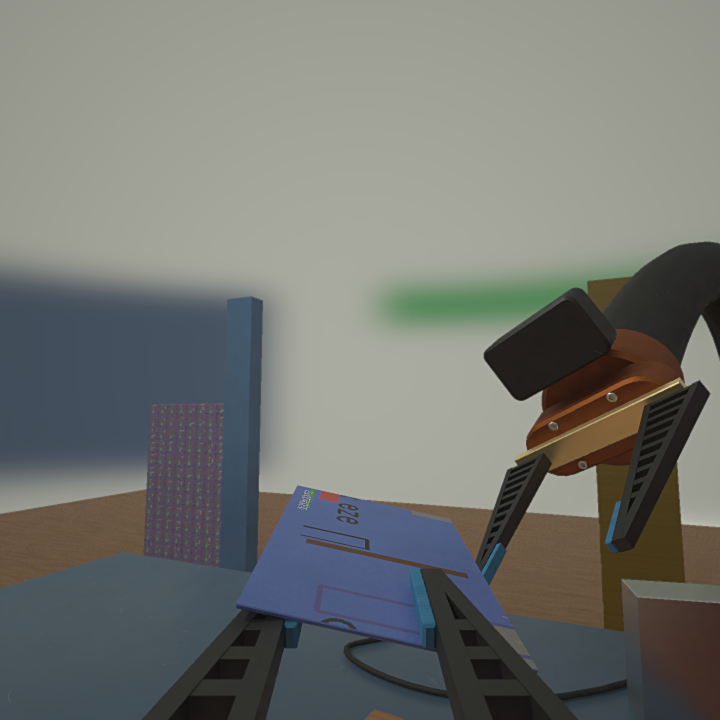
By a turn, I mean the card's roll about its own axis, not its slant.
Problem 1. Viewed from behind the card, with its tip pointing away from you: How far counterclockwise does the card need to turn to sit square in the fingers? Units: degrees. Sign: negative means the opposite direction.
12
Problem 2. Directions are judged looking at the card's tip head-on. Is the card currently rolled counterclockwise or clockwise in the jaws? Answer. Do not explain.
counterclockwise
